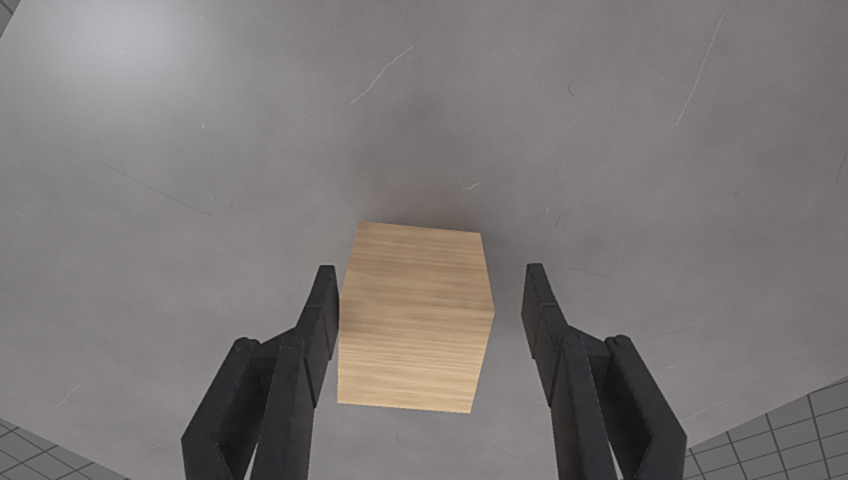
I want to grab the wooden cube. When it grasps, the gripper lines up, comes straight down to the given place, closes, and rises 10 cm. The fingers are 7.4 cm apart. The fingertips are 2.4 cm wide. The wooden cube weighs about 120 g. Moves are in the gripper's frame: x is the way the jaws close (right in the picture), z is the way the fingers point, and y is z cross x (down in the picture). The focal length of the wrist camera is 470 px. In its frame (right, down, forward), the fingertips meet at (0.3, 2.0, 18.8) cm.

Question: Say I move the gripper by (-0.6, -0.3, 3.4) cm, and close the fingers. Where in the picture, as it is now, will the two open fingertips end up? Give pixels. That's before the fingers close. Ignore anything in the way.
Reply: (337, 241) and (498, 239)

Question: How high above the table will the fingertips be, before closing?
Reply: 1.2 cm

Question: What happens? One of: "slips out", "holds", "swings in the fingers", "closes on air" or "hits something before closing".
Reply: holds

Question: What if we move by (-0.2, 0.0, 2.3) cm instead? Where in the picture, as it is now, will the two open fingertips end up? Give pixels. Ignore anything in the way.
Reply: (342, 259) and (509, 258)

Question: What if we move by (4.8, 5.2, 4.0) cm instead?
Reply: (451, 322) and (591, 321)

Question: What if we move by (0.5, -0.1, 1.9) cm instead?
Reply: (357, 262) and (528, 261)

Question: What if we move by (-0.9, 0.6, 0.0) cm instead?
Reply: (317, 303) and (498, 301)
